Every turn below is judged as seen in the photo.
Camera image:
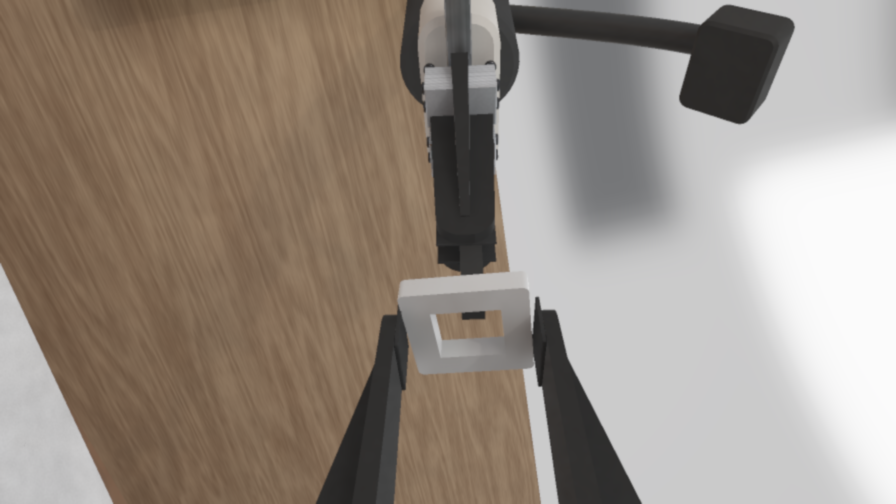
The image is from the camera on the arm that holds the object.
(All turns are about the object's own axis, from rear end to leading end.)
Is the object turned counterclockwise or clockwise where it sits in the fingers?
Counterclockwise
